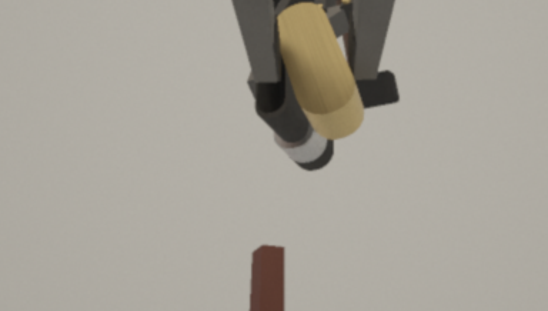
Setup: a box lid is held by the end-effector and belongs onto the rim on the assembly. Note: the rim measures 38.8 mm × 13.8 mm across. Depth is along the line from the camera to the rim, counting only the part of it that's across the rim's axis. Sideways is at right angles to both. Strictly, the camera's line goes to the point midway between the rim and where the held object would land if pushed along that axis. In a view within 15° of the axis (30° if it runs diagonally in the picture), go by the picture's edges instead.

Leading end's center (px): [324, 83]
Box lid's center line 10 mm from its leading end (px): [318, 69]
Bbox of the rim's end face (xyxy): [255, 36, 287, 118]
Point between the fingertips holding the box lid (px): [314, 64]
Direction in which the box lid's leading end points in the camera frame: [0.25, 0.52, 0.82]
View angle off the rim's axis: 39°
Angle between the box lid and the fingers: 13°
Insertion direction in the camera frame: [0.35, 0.53, 0.78]
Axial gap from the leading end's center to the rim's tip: 13 mm
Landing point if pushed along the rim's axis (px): [335, 100]
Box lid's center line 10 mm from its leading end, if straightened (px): [315, 69]
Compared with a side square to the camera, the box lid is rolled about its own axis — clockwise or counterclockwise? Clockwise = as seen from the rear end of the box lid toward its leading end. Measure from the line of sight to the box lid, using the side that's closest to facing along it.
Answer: Clockwise
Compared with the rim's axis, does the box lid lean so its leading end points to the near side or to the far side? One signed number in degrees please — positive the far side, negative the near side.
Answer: 4
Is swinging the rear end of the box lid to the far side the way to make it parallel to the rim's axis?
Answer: Yes
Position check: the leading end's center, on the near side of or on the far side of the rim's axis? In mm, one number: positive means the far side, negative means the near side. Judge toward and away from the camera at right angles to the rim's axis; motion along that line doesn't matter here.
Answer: -28
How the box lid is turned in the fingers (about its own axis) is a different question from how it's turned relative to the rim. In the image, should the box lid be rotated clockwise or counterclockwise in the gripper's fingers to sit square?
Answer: clockwise
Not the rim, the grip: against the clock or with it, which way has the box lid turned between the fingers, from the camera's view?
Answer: against
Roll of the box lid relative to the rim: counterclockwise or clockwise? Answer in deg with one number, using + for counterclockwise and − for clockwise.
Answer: 15
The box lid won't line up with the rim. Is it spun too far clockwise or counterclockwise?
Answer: It's spun 15° too far counterclockwise.
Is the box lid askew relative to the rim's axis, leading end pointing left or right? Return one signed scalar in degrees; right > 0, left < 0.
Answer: -4
